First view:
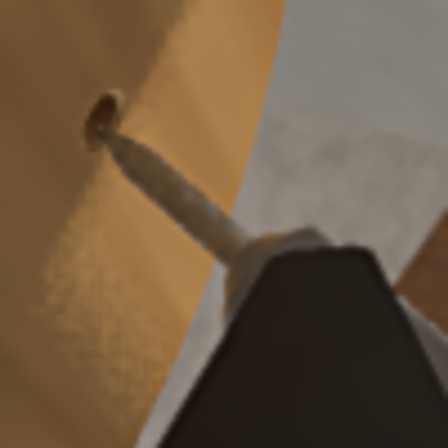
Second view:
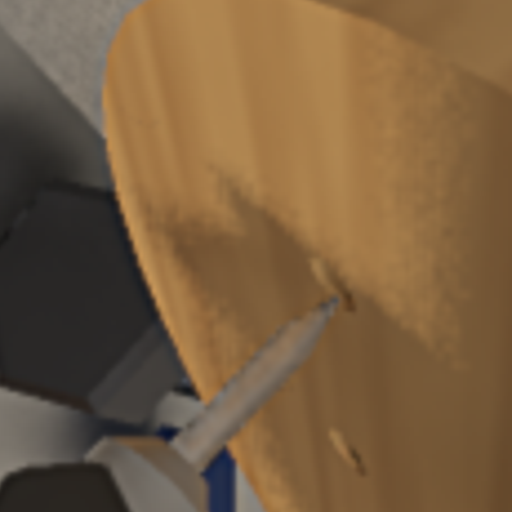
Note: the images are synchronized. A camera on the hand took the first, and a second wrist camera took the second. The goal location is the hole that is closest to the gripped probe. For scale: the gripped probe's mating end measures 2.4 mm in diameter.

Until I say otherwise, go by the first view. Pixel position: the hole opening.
(104, 121)
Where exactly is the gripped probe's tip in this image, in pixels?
(98, 127)
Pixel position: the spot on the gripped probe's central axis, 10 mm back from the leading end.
(212, 228)
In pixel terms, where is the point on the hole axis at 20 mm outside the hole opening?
(379, 278)
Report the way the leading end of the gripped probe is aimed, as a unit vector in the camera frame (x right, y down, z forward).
[-0.67, -0.64, 0.38]
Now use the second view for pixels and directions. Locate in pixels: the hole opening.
(332, 283)
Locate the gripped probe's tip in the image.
(337, 297)
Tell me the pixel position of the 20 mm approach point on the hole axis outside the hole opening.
(49, 496)
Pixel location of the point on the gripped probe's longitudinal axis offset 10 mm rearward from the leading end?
(217, 423)
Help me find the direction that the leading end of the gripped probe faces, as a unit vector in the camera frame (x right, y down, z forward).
[0.69, -0.72, 0.08]
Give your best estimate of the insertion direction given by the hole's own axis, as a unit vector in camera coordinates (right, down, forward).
[0.80, -0.60, 0.00]
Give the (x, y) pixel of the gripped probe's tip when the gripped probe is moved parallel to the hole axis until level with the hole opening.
(340, 295)
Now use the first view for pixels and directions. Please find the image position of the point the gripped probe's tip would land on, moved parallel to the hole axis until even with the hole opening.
(95, 126)
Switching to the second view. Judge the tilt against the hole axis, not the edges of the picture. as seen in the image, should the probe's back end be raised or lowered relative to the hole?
it should be raised.
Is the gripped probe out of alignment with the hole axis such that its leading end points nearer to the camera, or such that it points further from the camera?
further
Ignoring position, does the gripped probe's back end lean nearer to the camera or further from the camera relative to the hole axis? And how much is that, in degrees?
nearer, 5 deg
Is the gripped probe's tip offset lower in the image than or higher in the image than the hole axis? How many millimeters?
lower, 0.8 mm
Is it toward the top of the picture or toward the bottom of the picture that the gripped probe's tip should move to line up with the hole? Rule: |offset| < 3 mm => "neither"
neither
